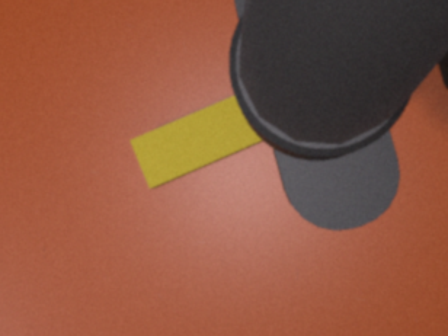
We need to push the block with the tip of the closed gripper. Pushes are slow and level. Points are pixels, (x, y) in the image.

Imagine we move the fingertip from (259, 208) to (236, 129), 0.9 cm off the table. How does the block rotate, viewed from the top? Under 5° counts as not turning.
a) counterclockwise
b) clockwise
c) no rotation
a
